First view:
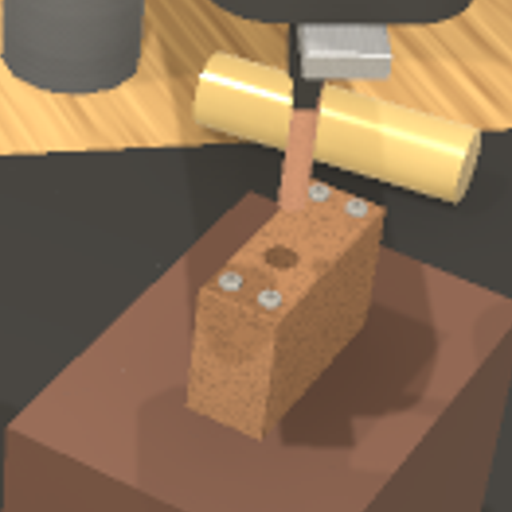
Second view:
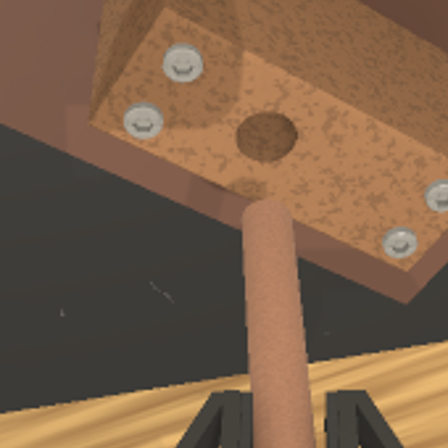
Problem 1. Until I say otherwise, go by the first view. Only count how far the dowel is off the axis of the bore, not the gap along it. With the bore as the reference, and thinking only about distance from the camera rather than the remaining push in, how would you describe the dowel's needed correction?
Further from the camera
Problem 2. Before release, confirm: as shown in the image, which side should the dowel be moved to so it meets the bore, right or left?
Left
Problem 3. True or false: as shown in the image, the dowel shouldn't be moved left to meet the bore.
False
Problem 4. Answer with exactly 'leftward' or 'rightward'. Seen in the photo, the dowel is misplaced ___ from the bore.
rightward
